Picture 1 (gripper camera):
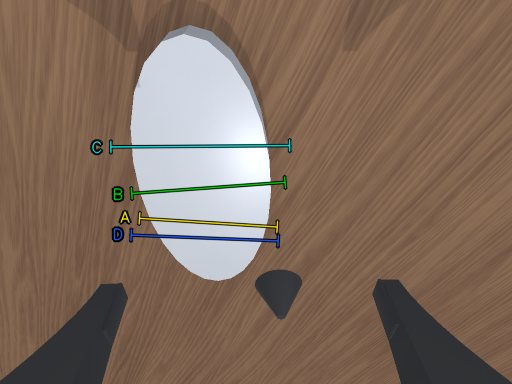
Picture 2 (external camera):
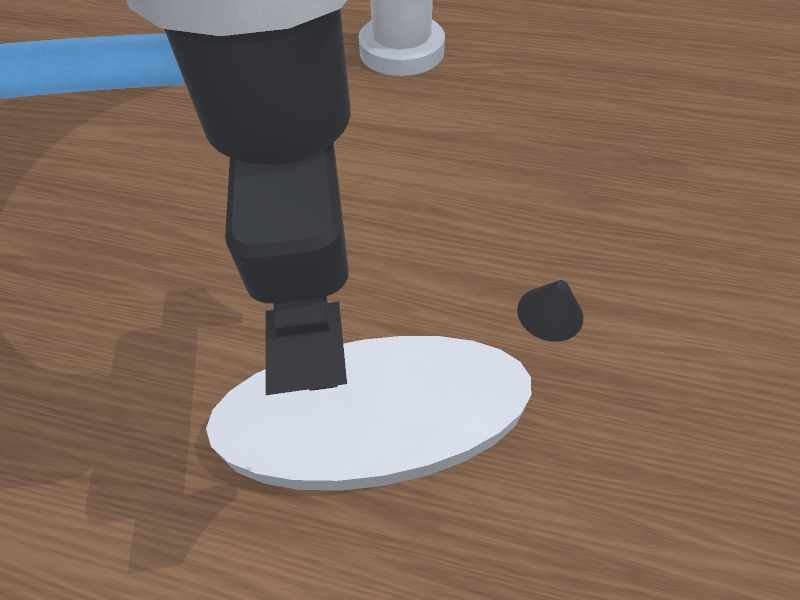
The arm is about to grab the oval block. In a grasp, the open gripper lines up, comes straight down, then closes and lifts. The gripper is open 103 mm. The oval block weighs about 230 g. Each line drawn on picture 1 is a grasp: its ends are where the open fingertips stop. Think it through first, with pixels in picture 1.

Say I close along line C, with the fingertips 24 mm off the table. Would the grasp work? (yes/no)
Open fingertips: (110, 146) and (289, 145)
Way in: clear.
Between the pads: nothing. They close 4 mm short of it.
Answer: no
